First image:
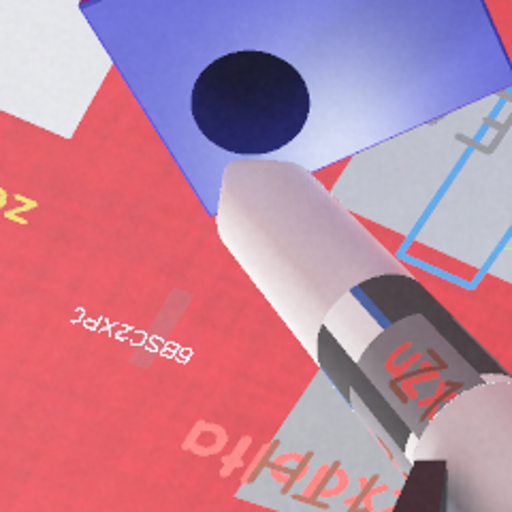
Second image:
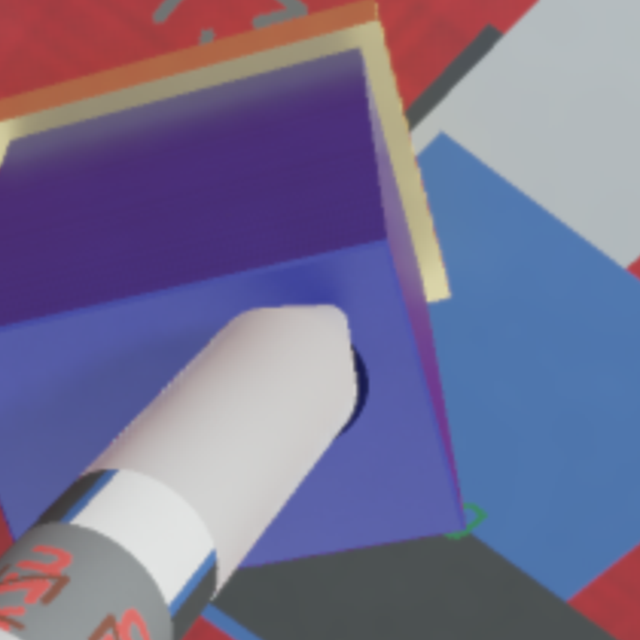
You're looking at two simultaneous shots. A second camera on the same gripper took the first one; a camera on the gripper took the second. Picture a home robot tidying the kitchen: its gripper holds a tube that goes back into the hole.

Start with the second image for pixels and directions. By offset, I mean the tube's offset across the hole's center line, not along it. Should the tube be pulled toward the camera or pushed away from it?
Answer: pushed
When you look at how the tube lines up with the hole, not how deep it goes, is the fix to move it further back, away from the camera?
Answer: Yes
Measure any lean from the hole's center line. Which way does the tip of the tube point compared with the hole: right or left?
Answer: Right
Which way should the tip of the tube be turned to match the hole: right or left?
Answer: Left
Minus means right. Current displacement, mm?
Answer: -5.1 mm
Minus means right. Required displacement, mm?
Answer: 5.1 mm
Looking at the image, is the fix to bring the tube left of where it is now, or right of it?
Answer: The fix is to bring it left.
